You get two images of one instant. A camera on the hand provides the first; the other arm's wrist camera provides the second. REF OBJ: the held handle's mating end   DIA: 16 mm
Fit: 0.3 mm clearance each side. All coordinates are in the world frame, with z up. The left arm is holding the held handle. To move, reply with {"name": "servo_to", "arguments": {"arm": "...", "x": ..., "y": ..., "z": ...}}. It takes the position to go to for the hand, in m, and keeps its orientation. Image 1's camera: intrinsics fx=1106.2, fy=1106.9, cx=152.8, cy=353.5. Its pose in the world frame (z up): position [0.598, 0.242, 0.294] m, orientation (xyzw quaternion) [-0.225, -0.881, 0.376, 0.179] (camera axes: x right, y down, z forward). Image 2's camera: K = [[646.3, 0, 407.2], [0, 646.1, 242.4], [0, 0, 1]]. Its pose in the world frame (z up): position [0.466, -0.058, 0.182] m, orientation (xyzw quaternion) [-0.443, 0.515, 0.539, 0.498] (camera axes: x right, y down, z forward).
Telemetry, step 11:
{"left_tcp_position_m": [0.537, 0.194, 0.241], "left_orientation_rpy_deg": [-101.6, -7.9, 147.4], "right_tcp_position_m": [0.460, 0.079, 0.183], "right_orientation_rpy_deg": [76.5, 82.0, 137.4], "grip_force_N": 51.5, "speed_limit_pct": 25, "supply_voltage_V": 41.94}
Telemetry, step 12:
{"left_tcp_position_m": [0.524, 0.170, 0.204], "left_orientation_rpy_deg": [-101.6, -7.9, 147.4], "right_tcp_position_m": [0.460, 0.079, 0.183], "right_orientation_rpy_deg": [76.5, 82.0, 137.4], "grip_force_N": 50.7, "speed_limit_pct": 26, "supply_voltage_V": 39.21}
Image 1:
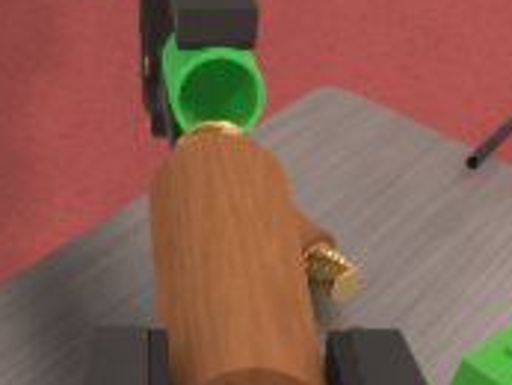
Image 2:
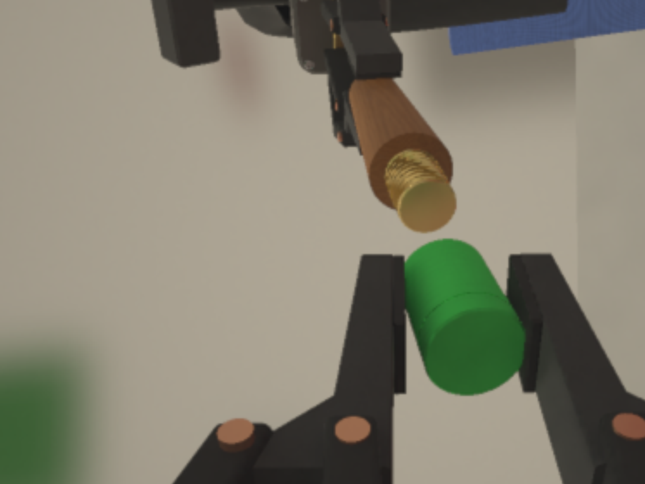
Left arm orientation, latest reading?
[-101.6, -7.9, 147.4]
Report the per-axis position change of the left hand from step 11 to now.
[-0.013, -0.024, -0.037]
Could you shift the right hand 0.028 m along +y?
{"name": "servo_to", "arguments": {"arm": "right", "x": 0.460, "y": 0.107, "z": 0.183}}
